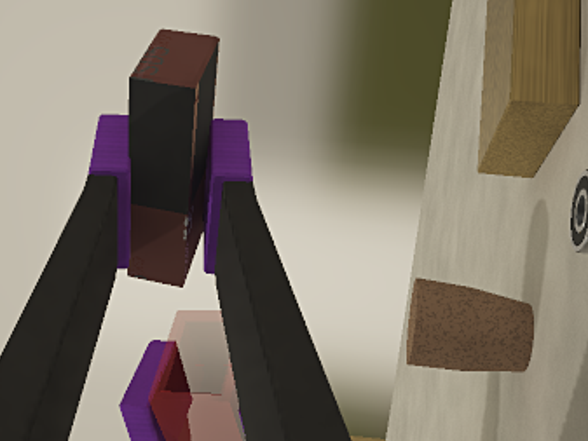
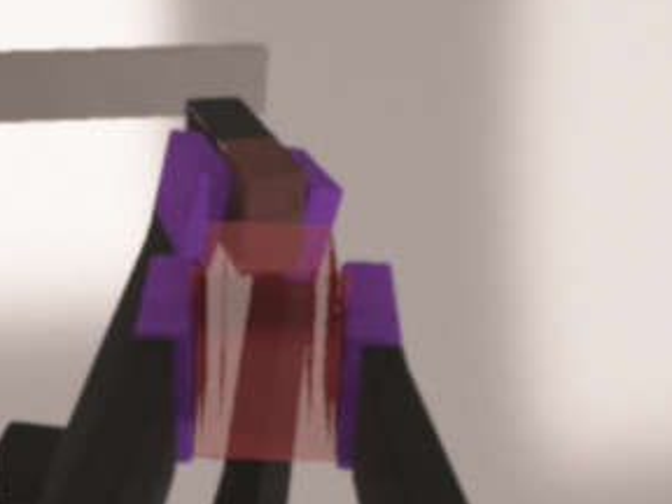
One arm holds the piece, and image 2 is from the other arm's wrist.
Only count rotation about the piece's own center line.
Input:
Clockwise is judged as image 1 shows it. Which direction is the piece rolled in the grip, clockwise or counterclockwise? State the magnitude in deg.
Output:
Clockwise, 13 deg
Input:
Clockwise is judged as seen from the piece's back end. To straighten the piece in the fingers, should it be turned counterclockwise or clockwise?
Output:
Counterclockwise
